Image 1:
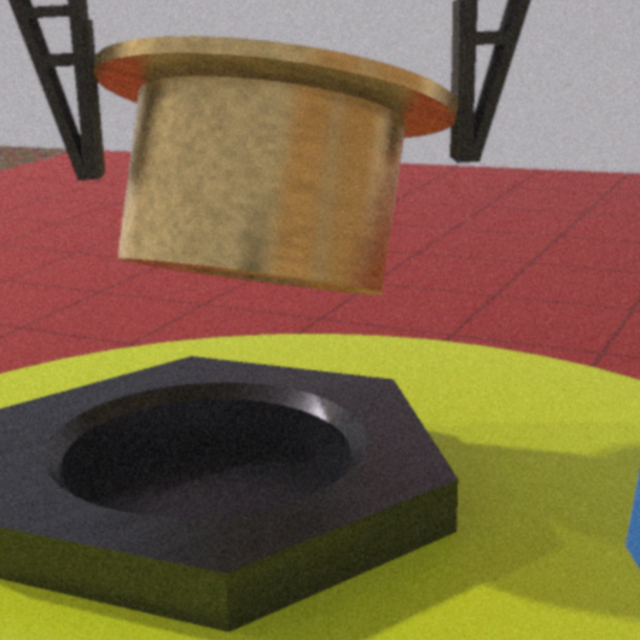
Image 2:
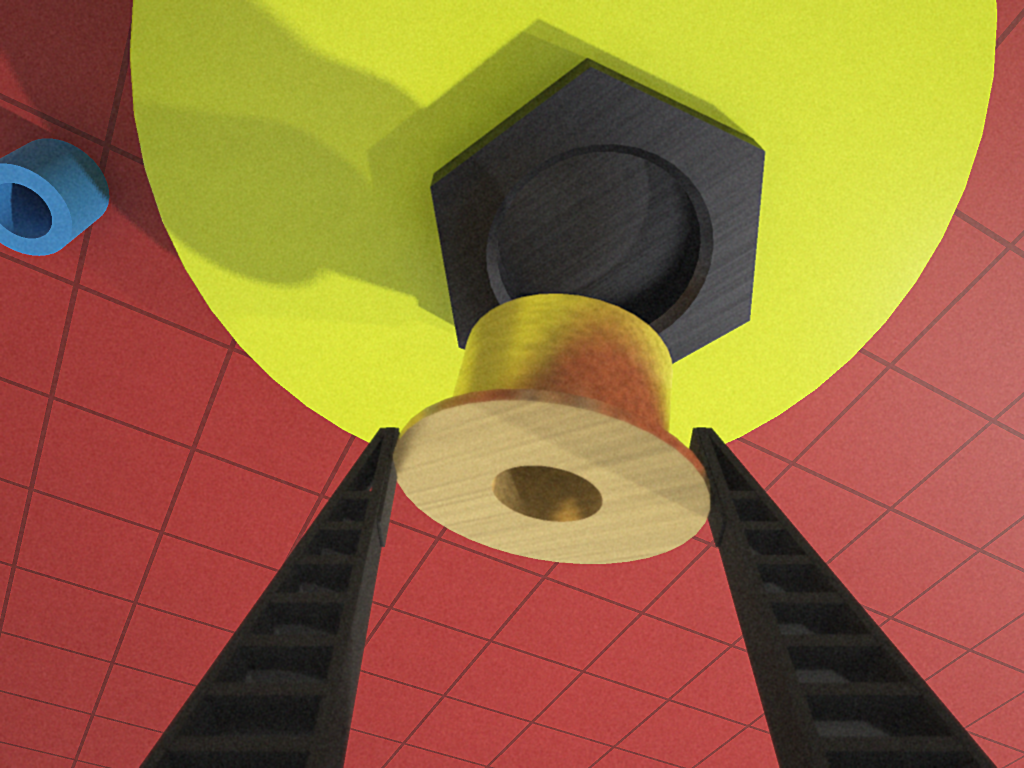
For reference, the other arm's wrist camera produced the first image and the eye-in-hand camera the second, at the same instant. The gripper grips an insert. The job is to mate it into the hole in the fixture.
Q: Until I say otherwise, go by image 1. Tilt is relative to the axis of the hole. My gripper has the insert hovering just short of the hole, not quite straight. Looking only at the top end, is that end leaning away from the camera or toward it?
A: Away from the camera.
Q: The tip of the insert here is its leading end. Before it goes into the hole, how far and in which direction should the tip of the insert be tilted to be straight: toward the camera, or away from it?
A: 17° away from the camera
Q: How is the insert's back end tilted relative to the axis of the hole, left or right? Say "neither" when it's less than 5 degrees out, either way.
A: Right
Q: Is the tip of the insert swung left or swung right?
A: It's swung left.
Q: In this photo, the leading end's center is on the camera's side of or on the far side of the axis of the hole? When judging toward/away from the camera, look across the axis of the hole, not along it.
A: Far side
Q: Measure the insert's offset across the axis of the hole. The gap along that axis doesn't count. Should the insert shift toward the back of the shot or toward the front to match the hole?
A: Toward the front
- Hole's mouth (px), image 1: (204, 440)
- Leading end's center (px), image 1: (249, 276)
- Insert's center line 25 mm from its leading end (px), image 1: (273, 99)
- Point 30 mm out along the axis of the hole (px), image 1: (191, 225)
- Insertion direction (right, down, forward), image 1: [0.05, 0.93, 0.35]
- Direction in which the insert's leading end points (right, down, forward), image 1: [-0.13, 0.99, 0.06]
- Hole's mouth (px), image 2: (599, 257)
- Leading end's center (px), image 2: (567, 367)
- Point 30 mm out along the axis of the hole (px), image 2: (617, 338)
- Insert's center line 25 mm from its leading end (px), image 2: (548, 486)
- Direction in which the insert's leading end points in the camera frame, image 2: [0.17, -0.78, 0.60]
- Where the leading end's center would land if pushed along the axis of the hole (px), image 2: (561, 314)
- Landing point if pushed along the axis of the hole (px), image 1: (254, 403)
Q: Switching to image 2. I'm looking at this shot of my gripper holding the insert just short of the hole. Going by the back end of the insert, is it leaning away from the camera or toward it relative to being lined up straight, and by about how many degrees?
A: Away from the camera, 16°
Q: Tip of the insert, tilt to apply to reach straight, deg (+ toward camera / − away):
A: -16°
